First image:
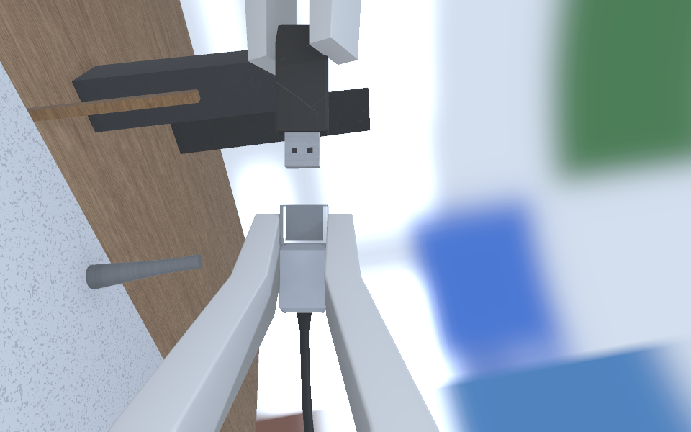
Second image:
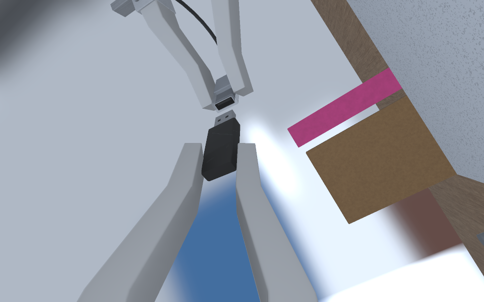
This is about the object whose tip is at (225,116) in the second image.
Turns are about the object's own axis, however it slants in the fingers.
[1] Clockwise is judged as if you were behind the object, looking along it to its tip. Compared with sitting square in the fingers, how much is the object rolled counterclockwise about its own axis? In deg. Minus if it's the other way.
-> 29.0
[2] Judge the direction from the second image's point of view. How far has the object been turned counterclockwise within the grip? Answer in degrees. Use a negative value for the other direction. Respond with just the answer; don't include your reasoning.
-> 29.0
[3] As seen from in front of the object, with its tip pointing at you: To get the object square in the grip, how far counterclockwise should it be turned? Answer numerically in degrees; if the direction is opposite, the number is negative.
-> 29.0
